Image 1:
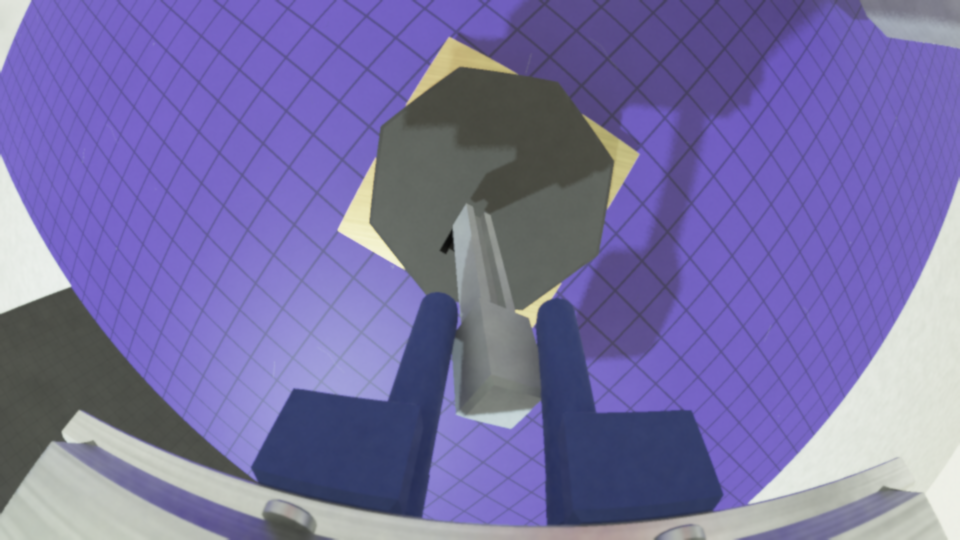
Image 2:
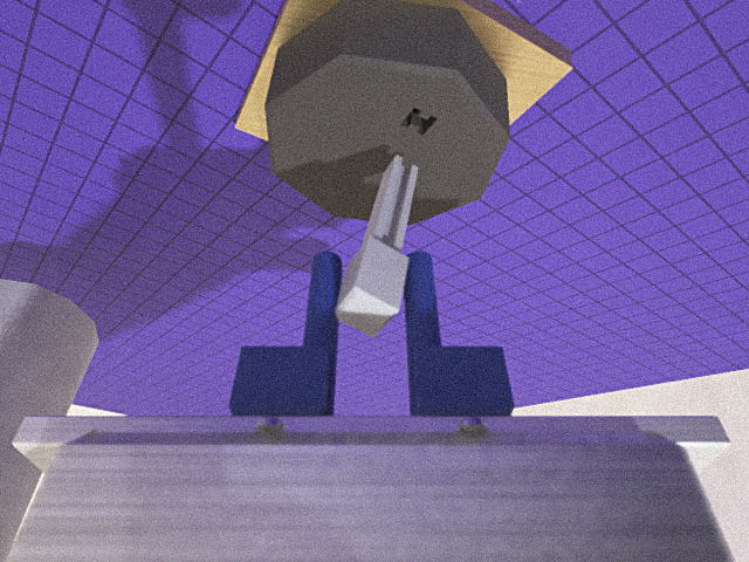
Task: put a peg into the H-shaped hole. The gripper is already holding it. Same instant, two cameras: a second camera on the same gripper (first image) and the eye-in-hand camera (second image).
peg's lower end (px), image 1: [471, 219]
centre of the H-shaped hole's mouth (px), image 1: [456, 246]
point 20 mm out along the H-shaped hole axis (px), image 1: [453, 257]
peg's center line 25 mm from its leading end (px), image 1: [479, 266]
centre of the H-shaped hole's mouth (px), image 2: [418, 121]
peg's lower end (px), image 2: [401, 169]
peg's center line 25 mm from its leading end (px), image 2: [389, 213]
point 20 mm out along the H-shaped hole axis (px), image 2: [416, 172]
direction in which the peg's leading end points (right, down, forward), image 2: [0.16, -0.65, 0.74]
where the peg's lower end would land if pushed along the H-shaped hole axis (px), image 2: [402, 143]
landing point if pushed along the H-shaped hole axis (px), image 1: [471, 216]

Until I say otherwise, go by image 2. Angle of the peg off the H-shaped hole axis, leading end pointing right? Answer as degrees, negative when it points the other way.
5

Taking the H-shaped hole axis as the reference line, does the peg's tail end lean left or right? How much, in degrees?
5° left

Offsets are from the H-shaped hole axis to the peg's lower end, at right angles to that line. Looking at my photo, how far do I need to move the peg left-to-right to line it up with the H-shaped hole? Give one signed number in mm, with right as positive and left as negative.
+4.8 mm

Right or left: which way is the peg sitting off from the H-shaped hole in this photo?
left

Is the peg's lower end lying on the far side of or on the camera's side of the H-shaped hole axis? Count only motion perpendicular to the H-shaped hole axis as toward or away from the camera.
far side

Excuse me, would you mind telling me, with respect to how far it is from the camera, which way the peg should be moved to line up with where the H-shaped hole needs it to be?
Nearer the camera

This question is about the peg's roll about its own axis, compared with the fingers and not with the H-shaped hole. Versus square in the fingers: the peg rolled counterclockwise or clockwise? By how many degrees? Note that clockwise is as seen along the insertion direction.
30° clockwise

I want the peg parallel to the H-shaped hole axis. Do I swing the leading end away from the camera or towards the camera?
towards

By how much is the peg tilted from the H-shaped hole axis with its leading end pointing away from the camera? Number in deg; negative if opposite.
21
